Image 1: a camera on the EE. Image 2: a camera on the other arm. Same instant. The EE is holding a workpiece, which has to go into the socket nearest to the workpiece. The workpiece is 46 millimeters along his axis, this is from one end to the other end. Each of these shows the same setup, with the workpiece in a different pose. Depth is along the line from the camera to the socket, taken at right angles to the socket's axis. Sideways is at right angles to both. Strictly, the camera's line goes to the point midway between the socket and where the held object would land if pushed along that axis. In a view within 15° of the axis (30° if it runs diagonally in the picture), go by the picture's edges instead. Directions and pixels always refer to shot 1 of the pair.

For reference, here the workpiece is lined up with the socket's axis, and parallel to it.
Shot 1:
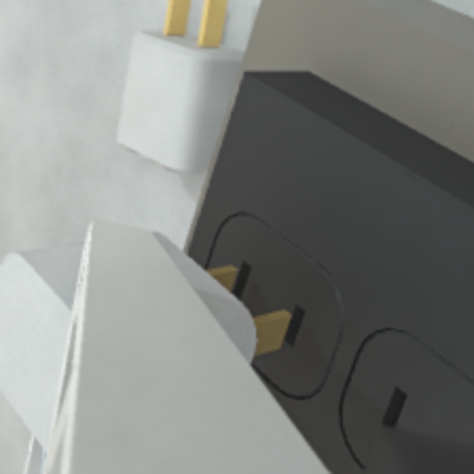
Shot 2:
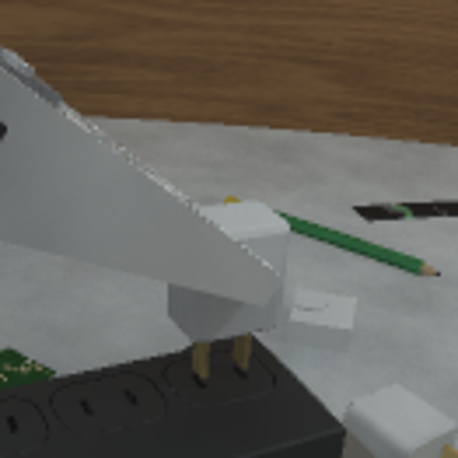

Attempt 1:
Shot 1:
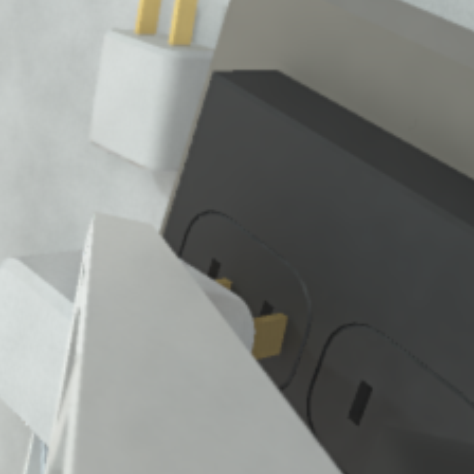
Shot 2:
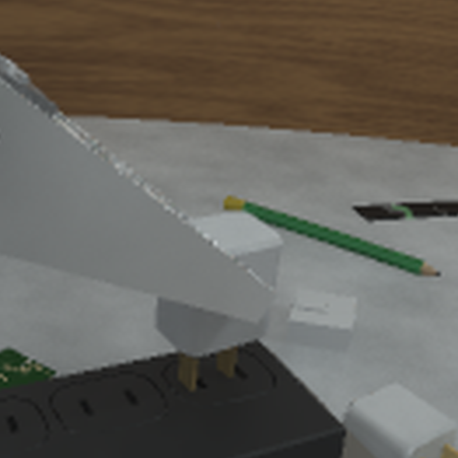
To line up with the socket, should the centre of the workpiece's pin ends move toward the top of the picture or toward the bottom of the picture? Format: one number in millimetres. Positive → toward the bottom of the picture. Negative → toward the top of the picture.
-3.1
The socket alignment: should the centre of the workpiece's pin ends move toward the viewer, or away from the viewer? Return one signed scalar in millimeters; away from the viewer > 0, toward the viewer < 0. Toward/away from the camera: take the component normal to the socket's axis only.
3.0
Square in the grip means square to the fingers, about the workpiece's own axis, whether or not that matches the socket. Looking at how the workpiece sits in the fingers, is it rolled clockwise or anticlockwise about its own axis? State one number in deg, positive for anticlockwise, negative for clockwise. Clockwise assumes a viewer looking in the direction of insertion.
8
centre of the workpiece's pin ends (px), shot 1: (252, 314)
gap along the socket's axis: 0.4 mm

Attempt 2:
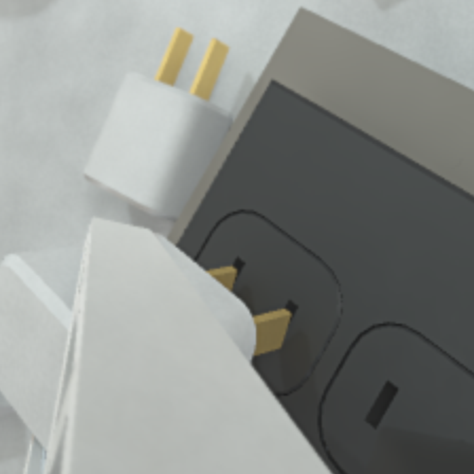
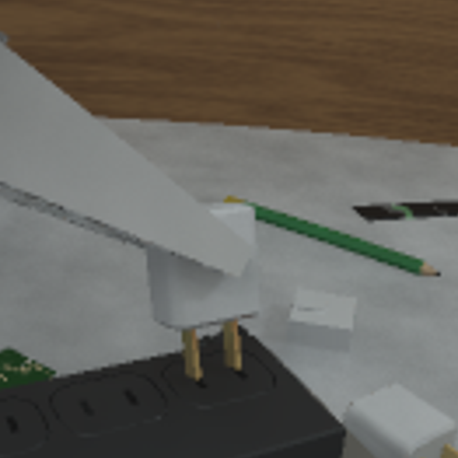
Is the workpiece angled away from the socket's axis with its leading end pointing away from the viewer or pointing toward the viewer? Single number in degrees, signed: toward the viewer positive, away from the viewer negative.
8
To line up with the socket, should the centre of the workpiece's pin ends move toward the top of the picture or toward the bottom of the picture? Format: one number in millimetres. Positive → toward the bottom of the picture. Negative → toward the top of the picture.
-1.1
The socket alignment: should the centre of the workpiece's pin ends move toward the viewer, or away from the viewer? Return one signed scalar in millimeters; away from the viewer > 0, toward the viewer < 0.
1.2
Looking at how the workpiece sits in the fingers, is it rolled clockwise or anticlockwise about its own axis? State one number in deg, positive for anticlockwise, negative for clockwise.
2
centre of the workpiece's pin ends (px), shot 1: (256, 305)
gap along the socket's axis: 1.4 mm

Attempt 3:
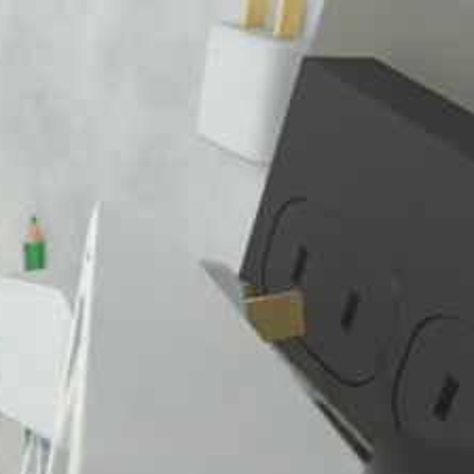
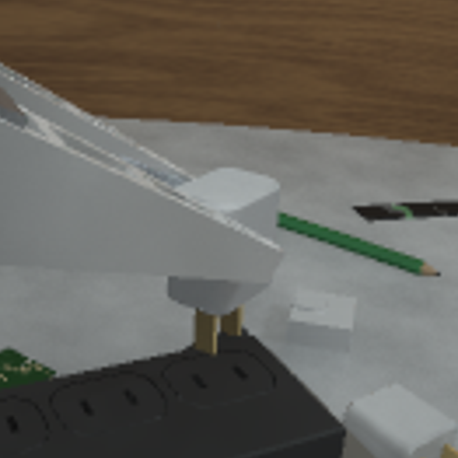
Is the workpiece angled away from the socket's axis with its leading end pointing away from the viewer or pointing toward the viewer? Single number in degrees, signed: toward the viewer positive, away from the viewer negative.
1
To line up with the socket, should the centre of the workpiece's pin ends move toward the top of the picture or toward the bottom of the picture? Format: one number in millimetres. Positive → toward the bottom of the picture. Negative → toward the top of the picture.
-1.7
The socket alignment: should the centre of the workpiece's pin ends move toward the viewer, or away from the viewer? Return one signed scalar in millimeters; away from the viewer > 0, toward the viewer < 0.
-1.3
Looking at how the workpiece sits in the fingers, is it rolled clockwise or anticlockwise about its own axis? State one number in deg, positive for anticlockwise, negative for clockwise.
29
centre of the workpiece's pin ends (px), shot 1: (275, 306)
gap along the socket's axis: 10.2 mm

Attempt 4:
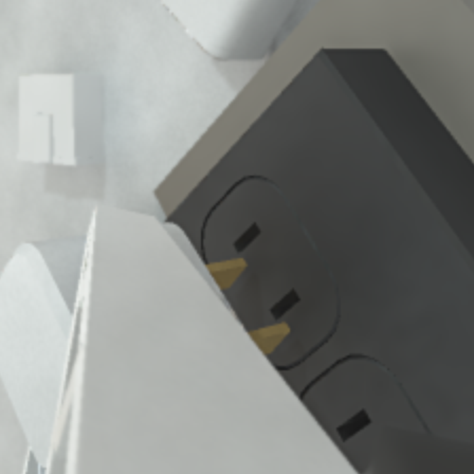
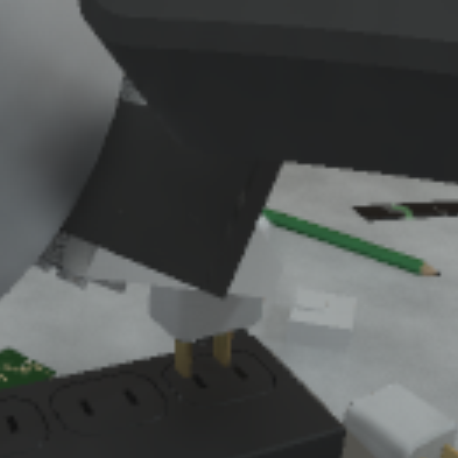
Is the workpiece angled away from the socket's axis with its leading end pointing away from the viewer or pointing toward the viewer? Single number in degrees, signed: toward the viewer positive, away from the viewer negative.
0
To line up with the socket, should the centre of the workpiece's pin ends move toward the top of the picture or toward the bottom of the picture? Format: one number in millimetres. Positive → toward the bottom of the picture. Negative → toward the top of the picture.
-4.9
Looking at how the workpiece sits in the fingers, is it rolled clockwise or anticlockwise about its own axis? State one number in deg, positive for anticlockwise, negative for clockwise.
-20
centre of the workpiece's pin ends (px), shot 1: (257, 304)
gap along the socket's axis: 2.2 mm

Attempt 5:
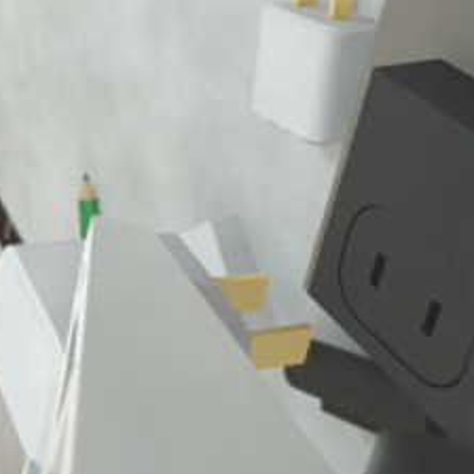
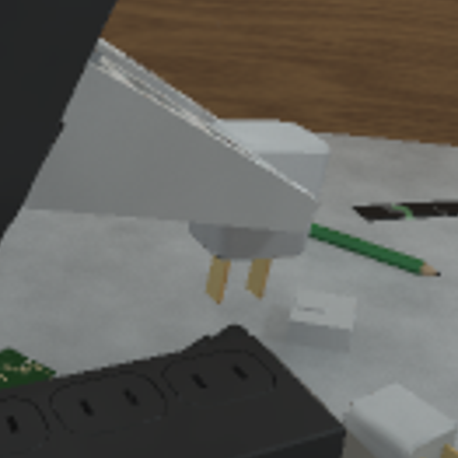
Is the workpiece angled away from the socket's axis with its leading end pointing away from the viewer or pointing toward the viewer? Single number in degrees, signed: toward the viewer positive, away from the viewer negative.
2
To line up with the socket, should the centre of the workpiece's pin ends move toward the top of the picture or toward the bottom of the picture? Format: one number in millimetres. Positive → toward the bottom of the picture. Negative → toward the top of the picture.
2.2
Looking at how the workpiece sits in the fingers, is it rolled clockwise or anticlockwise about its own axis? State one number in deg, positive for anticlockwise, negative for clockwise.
-1
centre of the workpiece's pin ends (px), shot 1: (285, 315)
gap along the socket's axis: 26.2 mm
